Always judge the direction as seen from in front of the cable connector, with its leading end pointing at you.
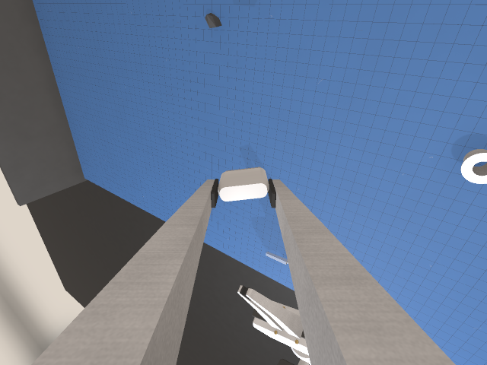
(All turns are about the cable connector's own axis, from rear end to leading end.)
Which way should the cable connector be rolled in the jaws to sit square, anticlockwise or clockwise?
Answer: anticlockwise

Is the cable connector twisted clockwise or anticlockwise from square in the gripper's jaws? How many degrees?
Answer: clockwise, 6.8 degrees
